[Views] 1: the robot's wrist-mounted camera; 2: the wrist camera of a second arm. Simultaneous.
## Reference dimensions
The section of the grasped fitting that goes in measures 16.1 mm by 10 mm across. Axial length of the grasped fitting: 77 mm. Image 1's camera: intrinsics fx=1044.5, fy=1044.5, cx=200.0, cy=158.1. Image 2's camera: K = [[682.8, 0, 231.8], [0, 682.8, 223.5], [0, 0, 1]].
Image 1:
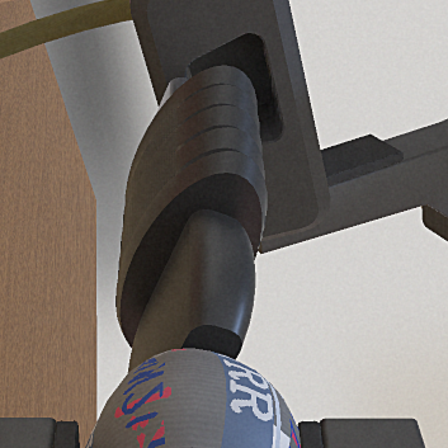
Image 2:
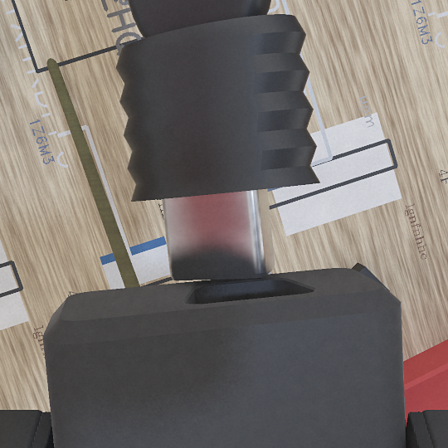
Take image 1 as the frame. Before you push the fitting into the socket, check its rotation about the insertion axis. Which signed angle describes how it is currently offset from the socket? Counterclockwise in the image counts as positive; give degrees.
-35°
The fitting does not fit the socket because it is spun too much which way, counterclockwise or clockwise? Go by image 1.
clockwise
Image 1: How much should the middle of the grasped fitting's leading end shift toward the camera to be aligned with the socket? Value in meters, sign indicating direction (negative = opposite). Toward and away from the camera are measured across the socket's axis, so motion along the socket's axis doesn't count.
0.0019
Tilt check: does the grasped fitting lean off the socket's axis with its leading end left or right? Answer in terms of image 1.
right
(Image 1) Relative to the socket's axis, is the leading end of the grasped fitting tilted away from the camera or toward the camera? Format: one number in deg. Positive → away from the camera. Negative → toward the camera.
-2
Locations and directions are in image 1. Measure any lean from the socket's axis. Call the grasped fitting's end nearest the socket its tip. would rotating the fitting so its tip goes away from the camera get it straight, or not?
yes
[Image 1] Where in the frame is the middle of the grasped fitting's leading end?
(189, 117)
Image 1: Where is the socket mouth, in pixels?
(234, 95)
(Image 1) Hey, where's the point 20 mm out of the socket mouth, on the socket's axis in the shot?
(248, 163)
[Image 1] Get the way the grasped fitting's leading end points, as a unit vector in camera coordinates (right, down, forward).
[-0.01, -0.53, 0.85]
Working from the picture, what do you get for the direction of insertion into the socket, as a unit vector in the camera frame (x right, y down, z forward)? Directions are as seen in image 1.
[-0.06, -0.49, 0.87]
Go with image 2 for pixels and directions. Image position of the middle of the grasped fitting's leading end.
(229, 274)
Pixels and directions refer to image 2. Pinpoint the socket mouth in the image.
(245, 289)
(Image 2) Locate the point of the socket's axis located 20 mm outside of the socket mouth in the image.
(236, 150)
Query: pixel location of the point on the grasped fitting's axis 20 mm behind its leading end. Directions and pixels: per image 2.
(215, 144)
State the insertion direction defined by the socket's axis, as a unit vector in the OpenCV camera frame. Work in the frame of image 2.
[0.07, 0.99, 0.12]
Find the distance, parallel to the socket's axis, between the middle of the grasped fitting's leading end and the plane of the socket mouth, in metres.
0.0010 m
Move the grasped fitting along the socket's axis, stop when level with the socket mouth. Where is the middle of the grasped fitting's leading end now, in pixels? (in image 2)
(229, 280)
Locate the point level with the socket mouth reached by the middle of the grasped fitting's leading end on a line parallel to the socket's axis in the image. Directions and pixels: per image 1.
(189, 114)
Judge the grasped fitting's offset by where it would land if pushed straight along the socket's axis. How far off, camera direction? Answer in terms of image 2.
6.9 mm too far from the camera.
